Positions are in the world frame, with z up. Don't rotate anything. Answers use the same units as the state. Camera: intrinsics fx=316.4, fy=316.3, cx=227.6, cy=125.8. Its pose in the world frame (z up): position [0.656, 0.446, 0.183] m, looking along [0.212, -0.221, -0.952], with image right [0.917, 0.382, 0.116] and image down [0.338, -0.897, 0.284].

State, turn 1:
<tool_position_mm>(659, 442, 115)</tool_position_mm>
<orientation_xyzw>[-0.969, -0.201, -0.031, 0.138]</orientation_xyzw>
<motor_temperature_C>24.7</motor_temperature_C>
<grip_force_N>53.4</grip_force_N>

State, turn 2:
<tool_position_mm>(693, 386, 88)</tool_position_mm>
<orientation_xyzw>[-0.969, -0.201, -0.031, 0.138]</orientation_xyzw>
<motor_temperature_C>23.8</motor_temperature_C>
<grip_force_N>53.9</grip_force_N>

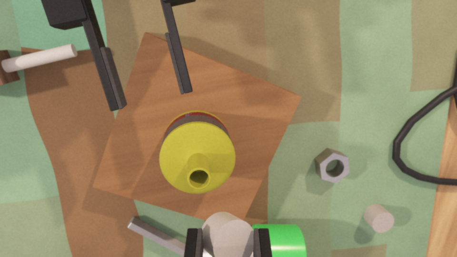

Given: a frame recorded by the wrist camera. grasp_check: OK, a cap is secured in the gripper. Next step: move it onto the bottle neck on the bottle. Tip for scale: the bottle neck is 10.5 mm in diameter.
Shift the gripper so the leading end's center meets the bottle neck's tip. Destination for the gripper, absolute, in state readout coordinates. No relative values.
(683, 393, 63)
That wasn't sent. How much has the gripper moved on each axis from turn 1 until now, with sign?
(34, -56, -27)
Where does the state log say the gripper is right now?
(693, 386, 88)
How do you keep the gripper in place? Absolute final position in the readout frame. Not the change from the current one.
(693, 386, 88)
